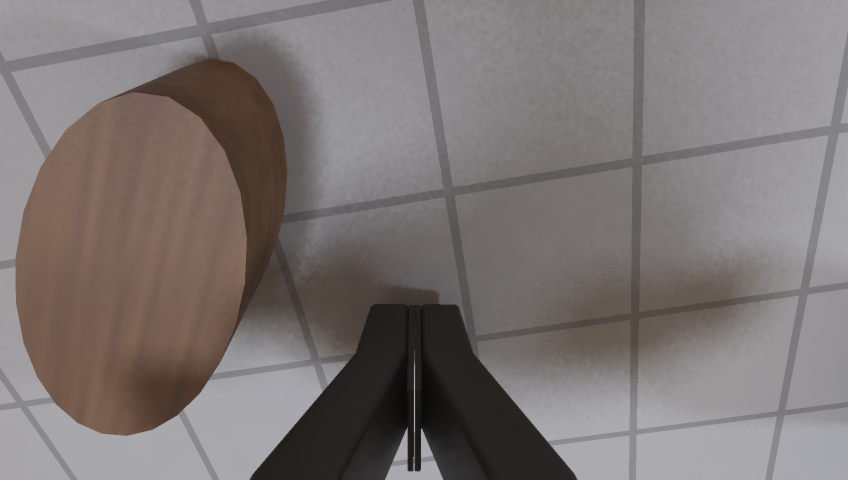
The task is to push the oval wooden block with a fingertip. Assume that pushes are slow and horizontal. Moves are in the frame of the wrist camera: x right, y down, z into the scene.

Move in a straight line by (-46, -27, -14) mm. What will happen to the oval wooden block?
It slides along with almost no turn.

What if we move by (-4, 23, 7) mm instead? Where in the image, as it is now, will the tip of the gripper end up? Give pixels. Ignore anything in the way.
(399, 425)
